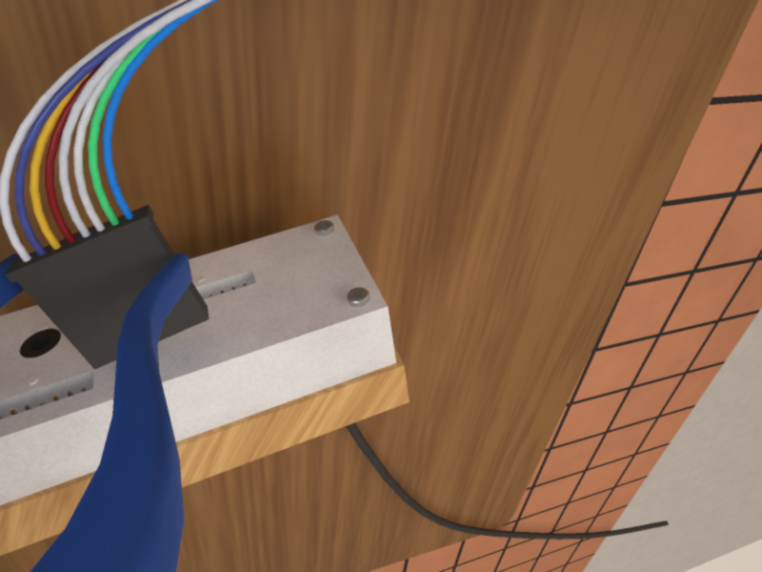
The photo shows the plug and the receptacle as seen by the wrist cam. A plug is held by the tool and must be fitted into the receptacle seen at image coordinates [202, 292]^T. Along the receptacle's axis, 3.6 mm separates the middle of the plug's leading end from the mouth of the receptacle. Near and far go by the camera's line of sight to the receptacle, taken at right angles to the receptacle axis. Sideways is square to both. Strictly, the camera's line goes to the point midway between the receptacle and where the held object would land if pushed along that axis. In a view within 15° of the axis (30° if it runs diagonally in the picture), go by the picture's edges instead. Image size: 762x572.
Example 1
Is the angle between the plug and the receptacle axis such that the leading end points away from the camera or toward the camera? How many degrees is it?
Toward, 9 deg
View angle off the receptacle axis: 53 deg
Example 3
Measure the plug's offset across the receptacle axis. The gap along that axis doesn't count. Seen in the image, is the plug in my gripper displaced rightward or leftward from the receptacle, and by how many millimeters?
Leftward, 15 mm
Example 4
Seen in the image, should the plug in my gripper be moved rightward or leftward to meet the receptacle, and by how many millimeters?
Rightward, 15 mm
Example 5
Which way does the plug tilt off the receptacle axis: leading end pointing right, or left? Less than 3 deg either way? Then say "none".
Right
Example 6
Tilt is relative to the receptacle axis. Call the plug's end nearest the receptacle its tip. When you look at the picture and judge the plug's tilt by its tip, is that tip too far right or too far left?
The tip is too far right.
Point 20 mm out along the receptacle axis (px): (173, 229)
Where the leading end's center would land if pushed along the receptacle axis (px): (159, 347)
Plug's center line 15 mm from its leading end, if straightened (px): (124, 289)
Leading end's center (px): (153, 337)
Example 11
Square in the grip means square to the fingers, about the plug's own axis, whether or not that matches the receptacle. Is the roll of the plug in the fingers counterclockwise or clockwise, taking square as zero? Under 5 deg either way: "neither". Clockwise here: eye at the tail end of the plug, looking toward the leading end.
Counterclockwise
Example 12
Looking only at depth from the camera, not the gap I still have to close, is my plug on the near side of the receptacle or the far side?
It's on the near side.
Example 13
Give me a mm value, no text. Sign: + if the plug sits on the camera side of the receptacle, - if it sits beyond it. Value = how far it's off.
12
